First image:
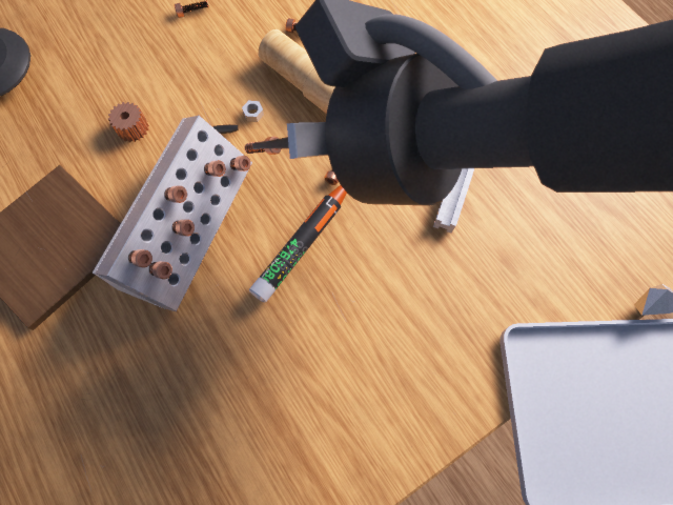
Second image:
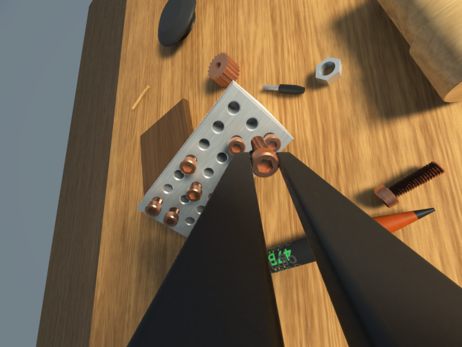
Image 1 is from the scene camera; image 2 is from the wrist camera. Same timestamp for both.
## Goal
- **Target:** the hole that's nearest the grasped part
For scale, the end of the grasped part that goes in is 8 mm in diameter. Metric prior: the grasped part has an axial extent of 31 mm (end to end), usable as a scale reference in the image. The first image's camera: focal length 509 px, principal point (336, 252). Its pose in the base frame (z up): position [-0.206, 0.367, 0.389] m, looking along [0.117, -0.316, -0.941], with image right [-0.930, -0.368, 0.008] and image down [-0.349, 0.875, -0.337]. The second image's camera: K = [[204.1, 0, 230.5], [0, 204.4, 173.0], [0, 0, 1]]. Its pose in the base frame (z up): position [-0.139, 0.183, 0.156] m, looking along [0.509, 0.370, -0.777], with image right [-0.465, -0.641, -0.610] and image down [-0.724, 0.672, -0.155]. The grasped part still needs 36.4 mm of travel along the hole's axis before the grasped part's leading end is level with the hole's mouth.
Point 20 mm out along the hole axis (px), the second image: (254, 132)
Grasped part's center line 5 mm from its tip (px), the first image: (252, 147)

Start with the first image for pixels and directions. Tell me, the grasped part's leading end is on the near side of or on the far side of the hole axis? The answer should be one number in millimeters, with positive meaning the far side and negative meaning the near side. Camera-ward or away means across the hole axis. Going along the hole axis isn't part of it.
0

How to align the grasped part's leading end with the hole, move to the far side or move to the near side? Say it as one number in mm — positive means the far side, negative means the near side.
0
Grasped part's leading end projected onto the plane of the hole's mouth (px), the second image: (252, 125)
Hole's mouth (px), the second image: (252, 124)
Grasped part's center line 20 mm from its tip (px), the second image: (262, 155)
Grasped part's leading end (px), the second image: (257, 141)
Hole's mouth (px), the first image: (219, 150)
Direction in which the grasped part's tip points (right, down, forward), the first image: [-0.74, -0.07, 0.67]
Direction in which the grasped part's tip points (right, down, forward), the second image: [0.01, -0.47, 0.88]
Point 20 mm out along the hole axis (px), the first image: (234, 149)

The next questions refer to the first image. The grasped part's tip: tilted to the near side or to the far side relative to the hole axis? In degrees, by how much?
Hard to tell from this view: probably between 26° to the near side and 7° to the far side. A closer look or another angle would help.

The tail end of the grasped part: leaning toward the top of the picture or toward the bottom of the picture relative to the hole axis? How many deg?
Hard to tell from this view: probably between 12° up and 21° down. A closer look or another angle would help.
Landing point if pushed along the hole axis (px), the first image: (219, 151)
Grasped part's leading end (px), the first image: (248, 148)
